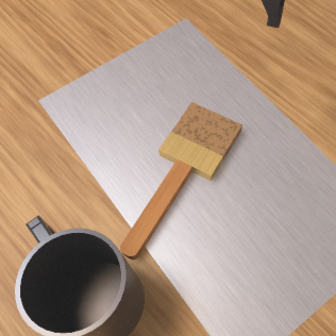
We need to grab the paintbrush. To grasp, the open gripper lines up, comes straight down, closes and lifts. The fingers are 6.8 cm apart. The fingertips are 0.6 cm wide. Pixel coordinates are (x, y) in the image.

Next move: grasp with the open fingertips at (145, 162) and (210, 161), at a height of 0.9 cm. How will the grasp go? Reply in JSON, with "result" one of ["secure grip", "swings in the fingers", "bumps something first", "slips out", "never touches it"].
{"result": "bumps something first"}
